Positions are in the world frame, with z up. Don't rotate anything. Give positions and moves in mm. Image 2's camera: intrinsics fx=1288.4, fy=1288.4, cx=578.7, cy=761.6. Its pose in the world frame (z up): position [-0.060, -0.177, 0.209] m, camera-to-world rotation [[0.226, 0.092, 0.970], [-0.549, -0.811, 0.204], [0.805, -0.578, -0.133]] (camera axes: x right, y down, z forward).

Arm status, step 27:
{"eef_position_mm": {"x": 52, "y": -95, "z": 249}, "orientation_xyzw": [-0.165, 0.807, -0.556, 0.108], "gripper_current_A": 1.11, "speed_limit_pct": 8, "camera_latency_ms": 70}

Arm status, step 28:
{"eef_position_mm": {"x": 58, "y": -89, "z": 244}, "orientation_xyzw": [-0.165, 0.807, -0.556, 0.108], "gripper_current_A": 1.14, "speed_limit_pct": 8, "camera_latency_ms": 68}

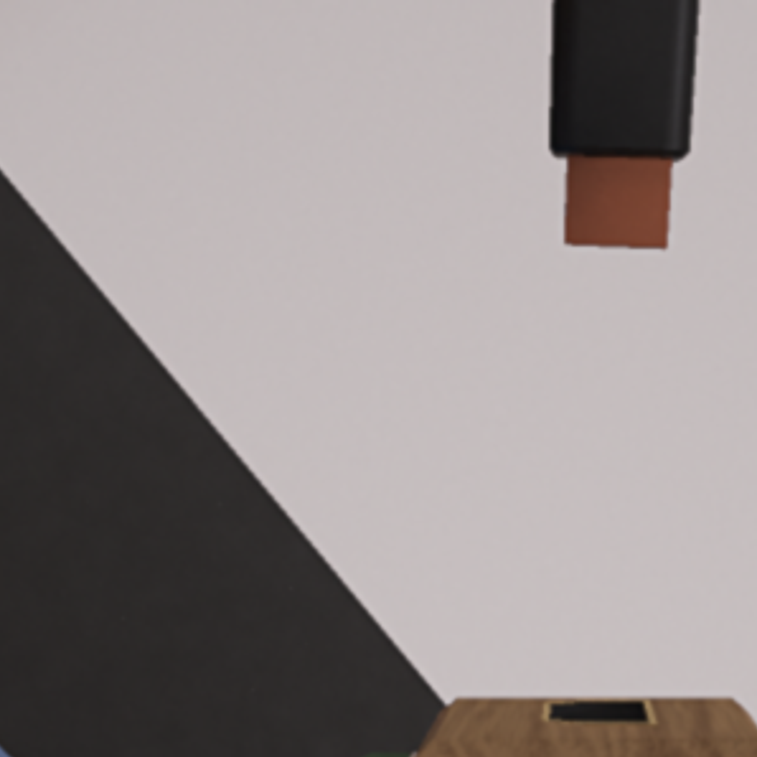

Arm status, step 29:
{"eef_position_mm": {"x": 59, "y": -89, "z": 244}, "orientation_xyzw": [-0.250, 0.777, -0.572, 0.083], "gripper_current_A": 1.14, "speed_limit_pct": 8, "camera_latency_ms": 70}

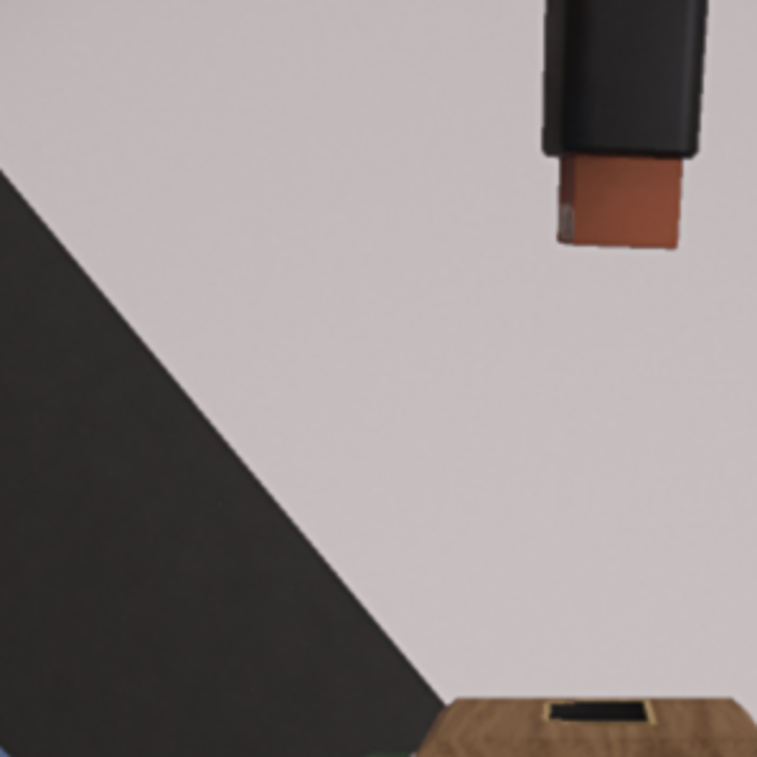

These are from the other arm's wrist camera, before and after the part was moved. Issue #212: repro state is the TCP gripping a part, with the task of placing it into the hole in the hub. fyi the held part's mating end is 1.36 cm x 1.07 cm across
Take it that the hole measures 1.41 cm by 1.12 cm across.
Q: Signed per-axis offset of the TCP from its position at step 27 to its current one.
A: {"x": 7, "y": 6, "z": -5}
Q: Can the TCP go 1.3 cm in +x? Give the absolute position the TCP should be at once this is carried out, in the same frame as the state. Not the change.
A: {"x": 72, "y": -89, "z": 244}
